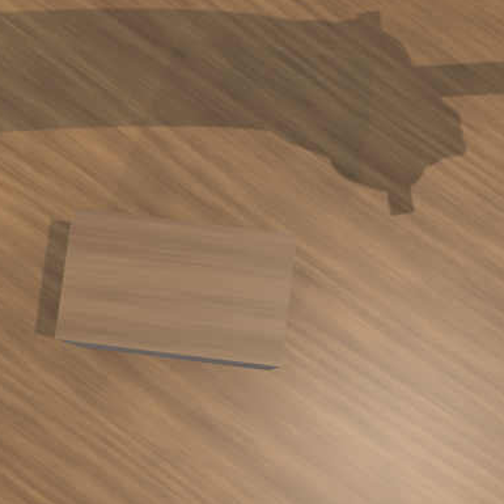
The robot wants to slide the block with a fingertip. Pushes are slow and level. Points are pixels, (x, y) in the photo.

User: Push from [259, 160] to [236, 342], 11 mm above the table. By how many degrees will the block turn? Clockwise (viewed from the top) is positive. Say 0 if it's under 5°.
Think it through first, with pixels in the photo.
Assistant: In the photo, it goes mostly down.
The center of mass is at [178, 295]. Projected to the push's height, it's at [180, 301].
The push's line passes right of the center of mass.
Pushing down, right of the center of mass, turns it clockwise.
Answer: 58
